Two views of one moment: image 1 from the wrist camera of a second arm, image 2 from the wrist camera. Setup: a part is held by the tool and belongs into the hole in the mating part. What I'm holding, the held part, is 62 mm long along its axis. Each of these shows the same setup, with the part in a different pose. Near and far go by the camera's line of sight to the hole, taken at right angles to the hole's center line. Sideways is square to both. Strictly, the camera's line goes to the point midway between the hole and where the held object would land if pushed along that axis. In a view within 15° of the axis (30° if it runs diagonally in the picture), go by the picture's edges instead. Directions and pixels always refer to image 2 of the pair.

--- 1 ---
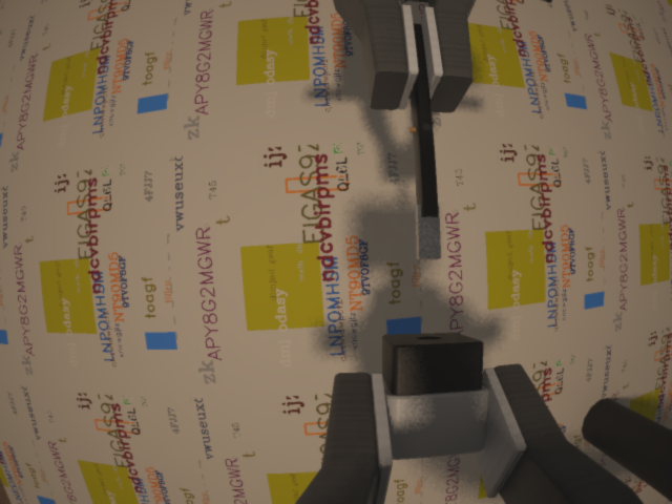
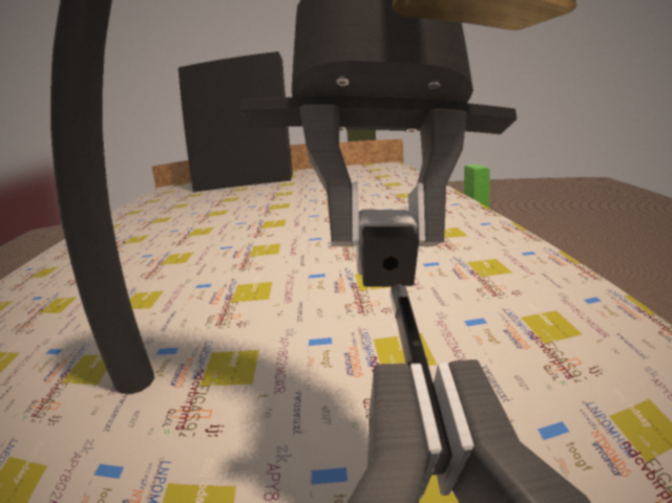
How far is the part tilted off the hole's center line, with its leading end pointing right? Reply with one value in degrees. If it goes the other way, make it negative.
0

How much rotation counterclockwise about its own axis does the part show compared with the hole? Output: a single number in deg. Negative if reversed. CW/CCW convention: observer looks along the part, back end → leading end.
0

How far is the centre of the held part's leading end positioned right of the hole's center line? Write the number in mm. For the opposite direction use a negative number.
0
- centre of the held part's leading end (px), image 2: (397, 291)
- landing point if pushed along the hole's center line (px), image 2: (390, 263)
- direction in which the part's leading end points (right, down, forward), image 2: [-0.01, -0.46, 0.89]

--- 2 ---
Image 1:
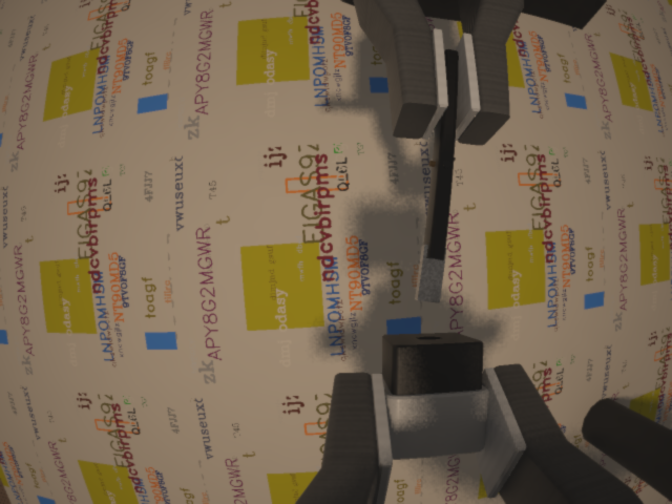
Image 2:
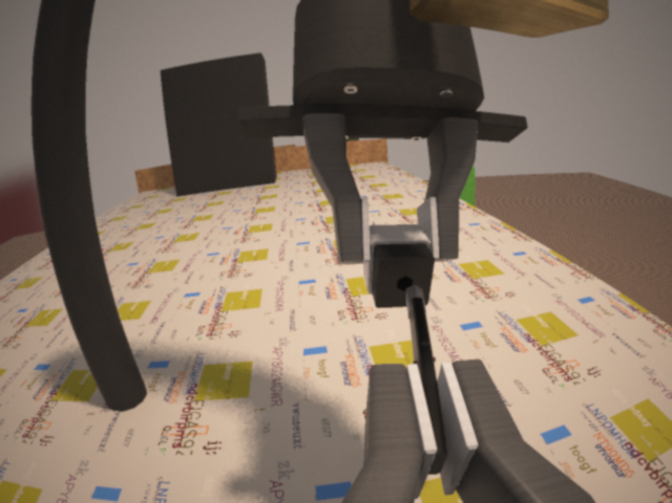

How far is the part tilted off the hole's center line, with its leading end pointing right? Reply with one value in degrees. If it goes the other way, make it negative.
+8

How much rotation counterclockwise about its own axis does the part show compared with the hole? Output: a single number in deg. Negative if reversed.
0

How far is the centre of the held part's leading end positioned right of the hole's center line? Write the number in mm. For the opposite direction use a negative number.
+2
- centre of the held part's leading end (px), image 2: (413, 292)
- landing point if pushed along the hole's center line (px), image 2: (408, 278)
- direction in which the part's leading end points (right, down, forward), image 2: [0.09, -0.45, 0.89]

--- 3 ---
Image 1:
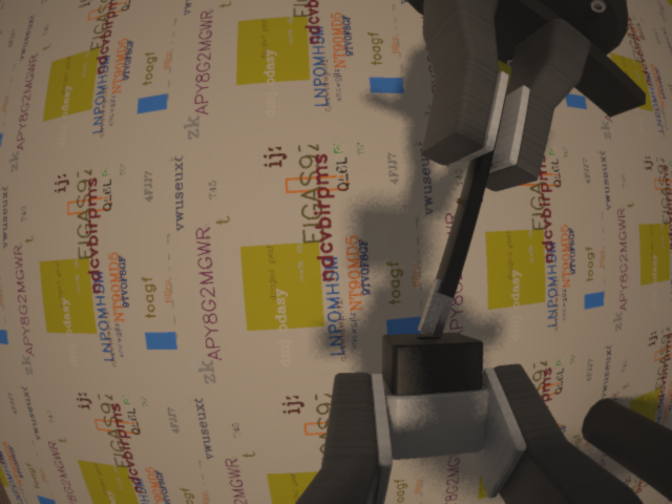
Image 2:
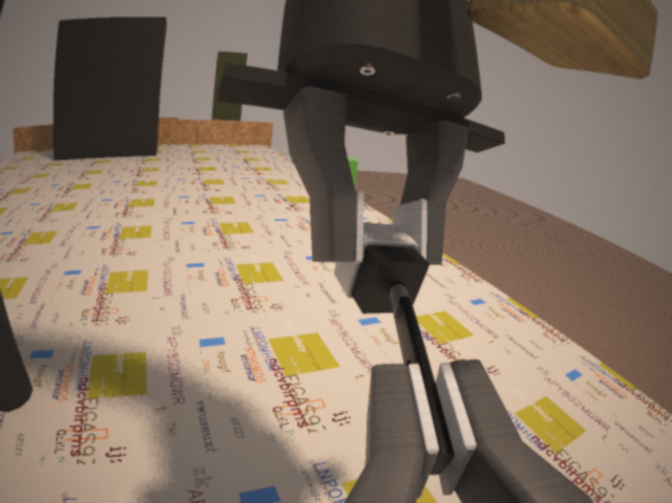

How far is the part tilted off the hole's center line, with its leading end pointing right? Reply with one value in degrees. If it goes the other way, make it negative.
+13

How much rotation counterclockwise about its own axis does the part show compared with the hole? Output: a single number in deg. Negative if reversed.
+2

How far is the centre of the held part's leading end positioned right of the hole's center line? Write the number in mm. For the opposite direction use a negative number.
0
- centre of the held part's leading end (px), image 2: (397, 291)
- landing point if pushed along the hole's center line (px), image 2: (396, 289)
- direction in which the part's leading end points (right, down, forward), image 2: [-0.01, -0.46, 0.89]

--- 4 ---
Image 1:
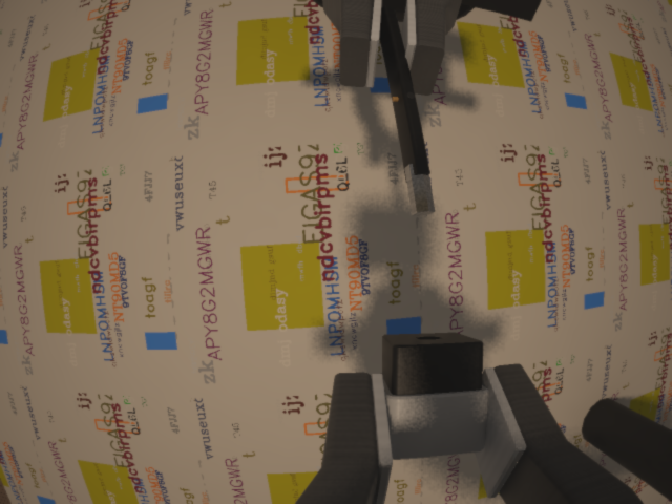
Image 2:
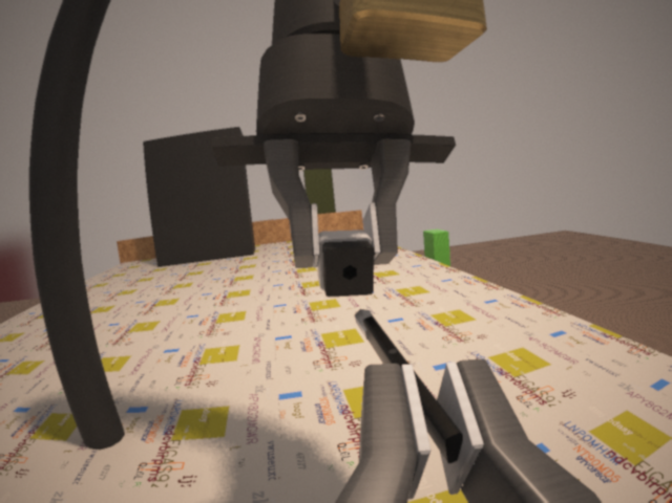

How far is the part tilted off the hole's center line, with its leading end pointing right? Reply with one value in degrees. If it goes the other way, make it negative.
-6

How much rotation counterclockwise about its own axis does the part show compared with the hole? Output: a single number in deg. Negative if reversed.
+14

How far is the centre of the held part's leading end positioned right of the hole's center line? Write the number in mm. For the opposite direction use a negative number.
-2
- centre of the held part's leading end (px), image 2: (362, 316)
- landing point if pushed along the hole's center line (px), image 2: (349, 284)
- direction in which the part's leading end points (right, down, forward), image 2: [-0.23, -0.26, 0.94]

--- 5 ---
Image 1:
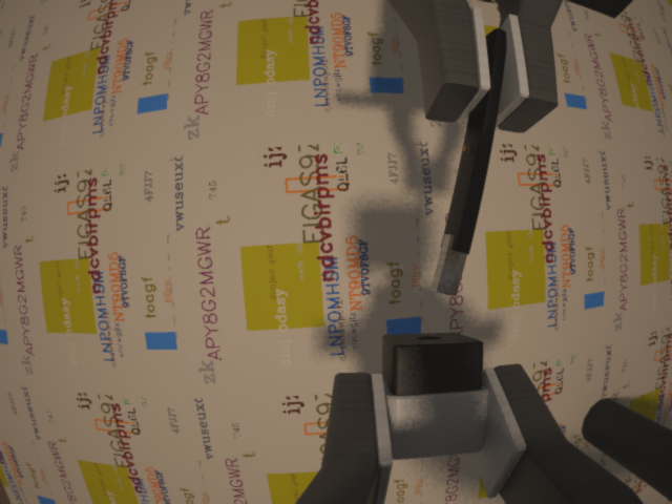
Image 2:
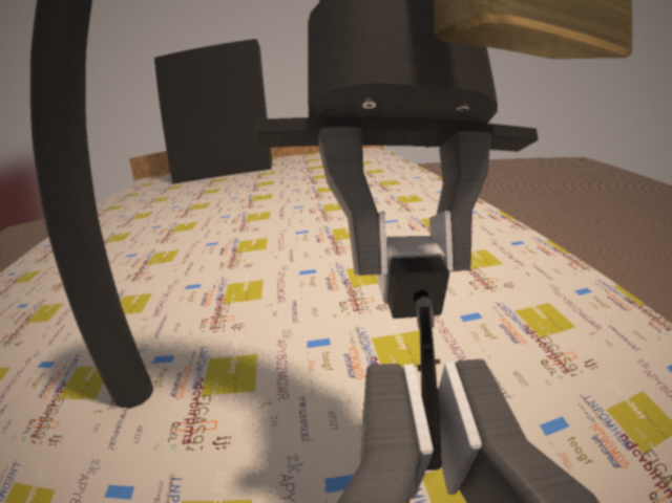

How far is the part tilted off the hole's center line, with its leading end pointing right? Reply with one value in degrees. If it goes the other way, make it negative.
+9

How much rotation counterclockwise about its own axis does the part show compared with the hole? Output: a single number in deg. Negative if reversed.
+12
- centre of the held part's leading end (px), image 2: (424, 304)
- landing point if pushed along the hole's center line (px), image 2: (416, 286)
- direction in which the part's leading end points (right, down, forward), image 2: [0.16, -0.35, 0.92]

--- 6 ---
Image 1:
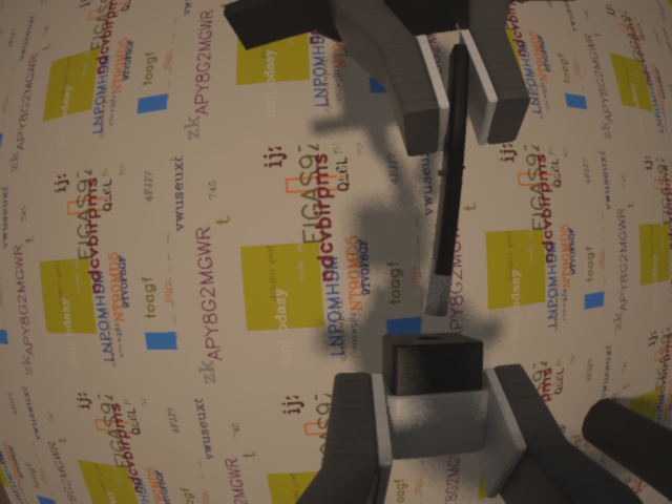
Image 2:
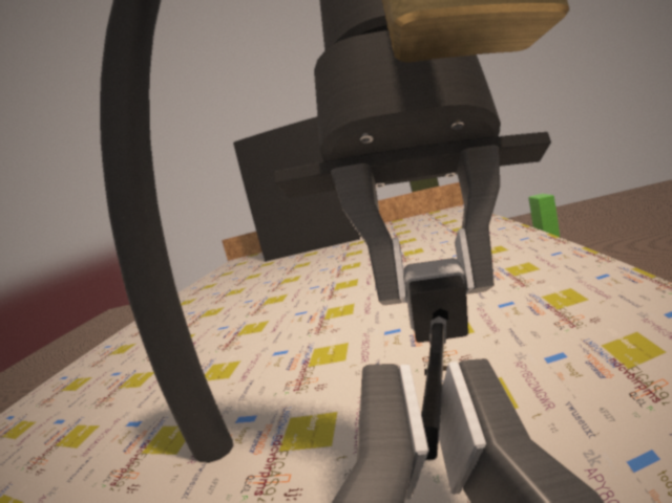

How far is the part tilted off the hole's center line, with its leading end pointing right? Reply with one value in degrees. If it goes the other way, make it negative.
+5

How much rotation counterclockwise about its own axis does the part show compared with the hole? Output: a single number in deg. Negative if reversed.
-4

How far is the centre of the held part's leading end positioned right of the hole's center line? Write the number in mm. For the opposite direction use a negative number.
-1
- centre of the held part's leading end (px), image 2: (438, 324)
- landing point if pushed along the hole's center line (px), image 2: (437, 316)
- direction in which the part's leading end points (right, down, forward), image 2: [0.27, -0.18, 0.95]
